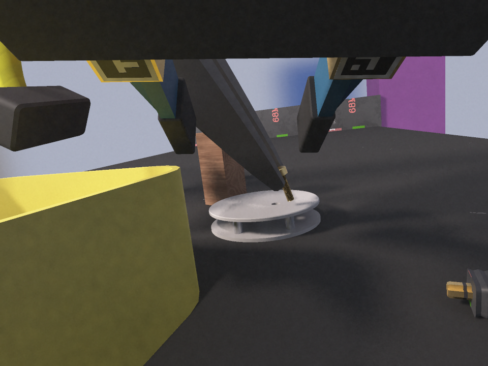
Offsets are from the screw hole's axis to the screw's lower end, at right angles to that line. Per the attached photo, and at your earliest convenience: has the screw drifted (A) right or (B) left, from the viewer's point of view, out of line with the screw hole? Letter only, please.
A

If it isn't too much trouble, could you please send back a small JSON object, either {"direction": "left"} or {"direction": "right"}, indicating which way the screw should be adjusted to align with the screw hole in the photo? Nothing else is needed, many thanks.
{"direction": "left"}

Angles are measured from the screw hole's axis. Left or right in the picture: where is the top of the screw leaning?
Left

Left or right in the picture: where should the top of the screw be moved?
Right
